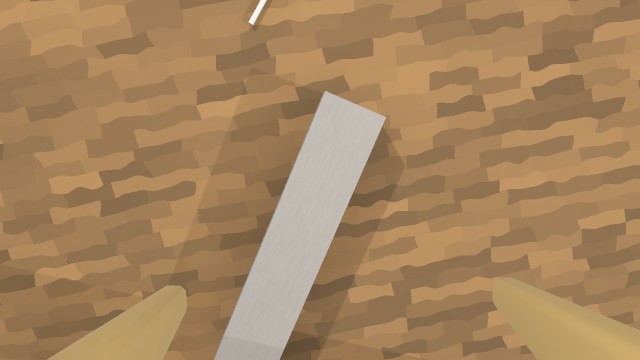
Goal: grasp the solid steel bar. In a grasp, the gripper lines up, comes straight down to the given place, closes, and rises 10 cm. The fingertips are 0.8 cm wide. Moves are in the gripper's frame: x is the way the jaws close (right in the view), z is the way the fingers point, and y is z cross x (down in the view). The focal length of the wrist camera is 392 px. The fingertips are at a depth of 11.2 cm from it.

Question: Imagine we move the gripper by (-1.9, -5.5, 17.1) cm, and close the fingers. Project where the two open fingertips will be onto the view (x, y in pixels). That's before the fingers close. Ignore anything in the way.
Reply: (226, 109) and (354, 109)

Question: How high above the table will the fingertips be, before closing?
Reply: 0.3 cm

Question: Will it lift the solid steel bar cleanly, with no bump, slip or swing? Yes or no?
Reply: No
